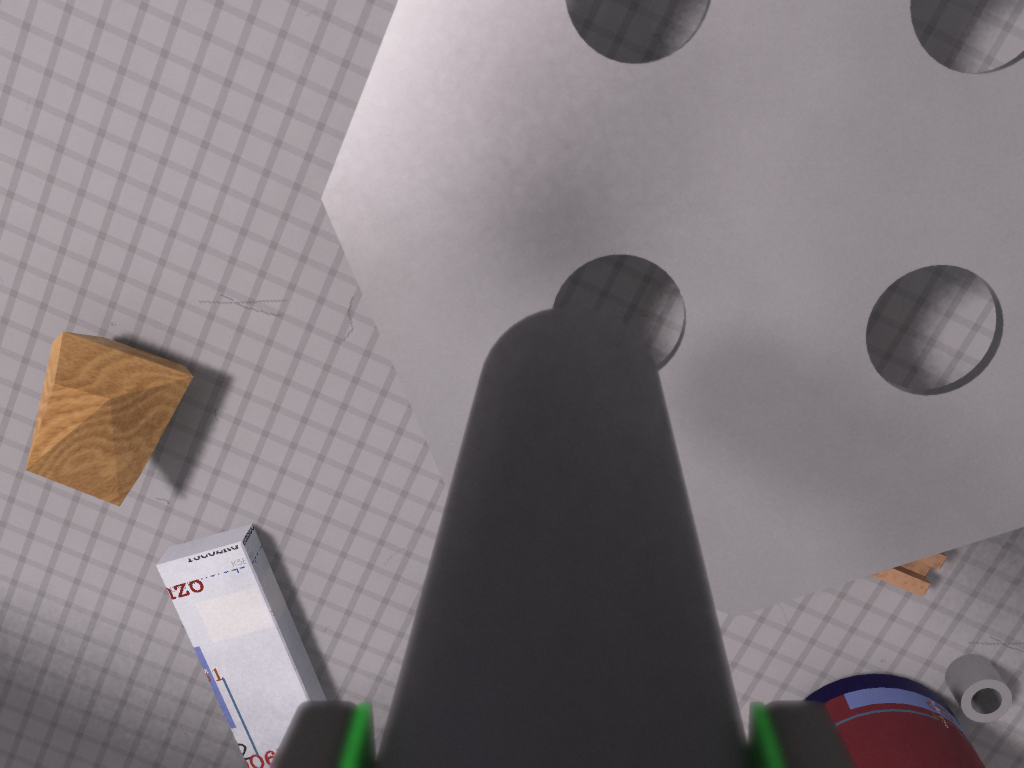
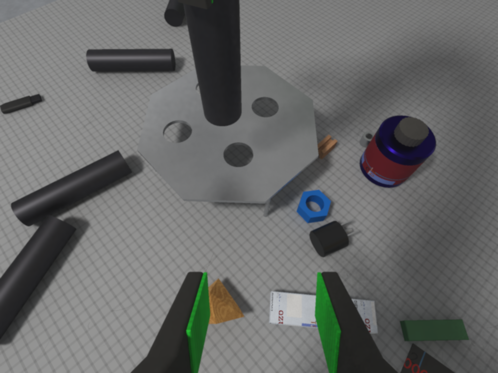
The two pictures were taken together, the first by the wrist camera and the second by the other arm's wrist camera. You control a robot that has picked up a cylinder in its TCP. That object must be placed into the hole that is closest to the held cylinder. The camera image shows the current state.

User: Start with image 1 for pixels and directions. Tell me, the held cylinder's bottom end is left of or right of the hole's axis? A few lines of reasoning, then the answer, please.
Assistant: Tip at [569, 395], hole at [618, 320]
Gap along the axis ≈ 74.5 mm
Pushed straight in, it lands at [563, 292]
Its miss has a component of 56.1 px left
Scale that way ≈ 4.31 px/mm
Offset = 56.1 / 4.31 = 13.0 mm
Answer: left
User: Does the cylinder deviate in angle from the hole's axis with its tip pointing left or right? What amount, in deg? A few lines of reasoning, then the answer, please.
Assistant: Tip at [569, 395]
50 mm back along its center line: [567, 525]
If it were straight, that would be at [577, 525]
The difference has a component of 9.8 px left
At about 8.09 px/mm, that's 9.8 / 8.09 = 1.2 mm
Its tail end leans asin(1.2 / 50) = 1° that way, so its tip points right
Answer: right, 1°
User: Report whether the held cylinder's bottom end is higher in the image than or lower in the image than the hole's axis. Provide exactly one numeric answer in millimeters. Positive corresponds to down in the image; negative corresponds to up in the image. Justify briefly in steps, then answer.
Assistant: Tip at [569, 395], hole at [618, 320]
Gap along the axis ≈ 74.5 mm
Pushed straight in, it lands at [563, 292]
Its miss has a component of 28.1 px up in the image
Scale that way ≈ 4.18 px/mm
Offset = 28.1 / 4.18 = 6.7 mm
Answer: -6.7
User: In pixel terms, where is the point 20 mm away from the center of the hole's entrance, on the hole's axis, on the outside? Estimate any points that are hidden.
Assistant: [624, 344]
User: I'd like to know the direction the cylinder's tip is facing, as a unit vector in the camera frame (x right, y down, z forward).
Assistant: [0.05, -0.31, 0.95]
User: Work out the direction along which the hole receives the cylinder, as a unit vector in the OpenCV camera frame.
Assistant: [0.03, -0.31, 0.95]
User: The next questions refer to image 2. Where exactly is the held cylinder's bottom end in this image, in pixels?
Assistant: [222, 111]
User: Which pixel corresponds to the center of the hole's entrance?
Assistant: [238, 154]
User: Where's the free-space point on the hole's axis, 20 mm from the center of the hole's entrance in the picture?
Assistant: [238, 142]
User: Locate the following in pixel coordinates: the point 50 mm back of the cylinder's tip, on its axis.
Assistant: [217, 59]
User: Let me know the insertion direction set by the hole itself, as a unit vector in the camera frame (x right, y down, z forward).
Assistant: [-0.02, 0.48, 0.88]
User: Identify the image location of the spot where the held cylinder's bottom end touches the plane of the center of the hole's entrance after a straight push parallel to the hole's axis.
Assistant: [227, 161]
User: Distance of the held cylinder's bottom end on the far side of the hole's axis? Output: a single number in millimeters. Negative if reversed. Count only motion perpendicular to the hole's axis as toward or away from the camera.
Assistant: -8.6
